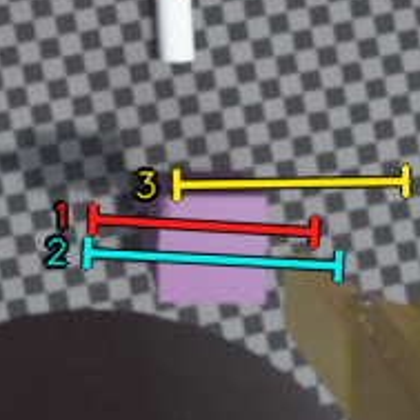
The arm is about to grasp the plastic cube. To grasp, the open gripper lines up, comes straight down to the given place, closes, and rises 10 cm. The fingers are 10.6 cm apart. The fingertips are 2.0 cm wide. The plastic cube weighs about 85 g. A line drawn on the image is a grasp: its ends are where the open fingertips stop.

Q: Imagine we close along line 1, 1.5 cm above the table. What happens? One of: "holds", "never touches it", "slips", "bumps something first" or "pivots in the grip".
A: holds
